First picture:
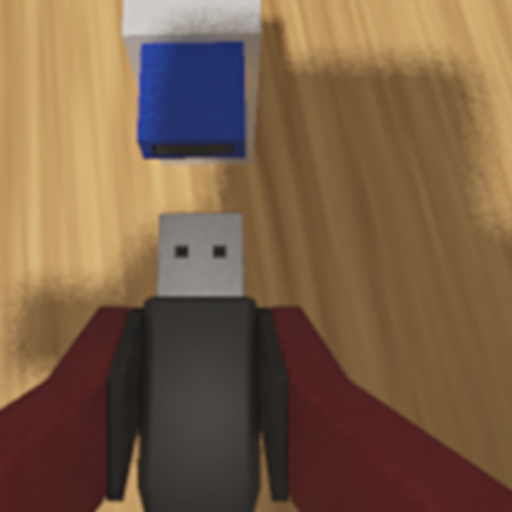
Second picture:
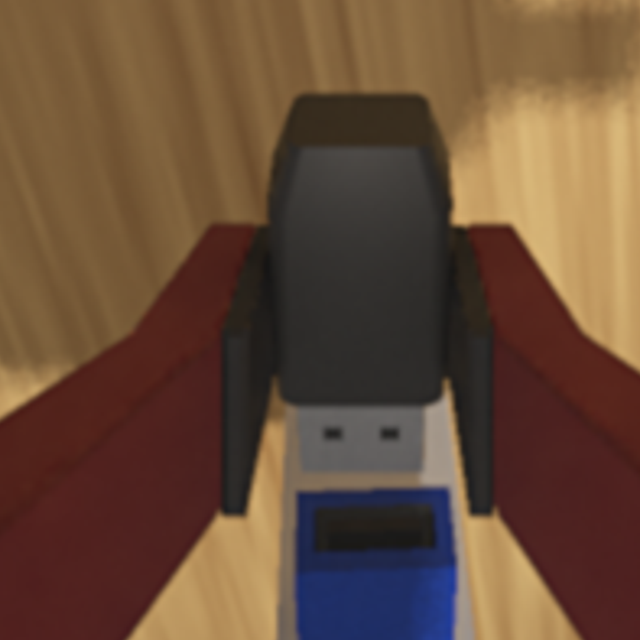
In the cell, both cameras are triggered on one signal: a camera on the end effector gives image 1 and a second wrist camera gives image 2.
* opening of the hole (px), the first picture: (192, 149)
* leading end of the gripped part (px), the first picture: (200, 216)
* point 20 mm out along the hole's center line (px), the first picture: (191, 285)
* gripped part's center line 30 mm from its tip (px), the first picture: (199, 445)
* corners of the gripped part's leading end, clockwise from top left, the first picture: (158, 212), (242, 212), (241, 220), (160, 220)
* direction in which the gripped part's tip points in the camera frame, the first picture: [0.00, -0.90, 0.43]
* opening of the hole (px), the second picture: (374, 527)
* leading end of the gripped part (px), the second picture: (361, 453)
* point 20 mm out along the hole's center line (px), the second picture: (374, 387)
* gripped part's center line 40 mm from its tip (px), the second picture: (360, 121)
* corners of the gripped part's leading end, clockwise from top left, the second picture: (301, 433), (422, 433), (424, 475), (298, 474)
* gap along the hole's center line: 10.0 mm
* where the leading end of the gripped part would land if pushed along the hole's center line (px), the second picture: (362, 520)
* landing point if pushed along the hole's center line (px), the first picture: (201, 151)
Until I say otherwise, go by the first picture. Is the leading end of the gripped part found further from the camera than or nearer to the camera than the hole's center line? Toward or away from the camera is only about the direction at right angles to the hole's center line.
further
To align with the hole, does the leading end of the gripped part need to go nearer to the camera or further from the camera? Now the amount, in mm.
nearer, 0.7 mm
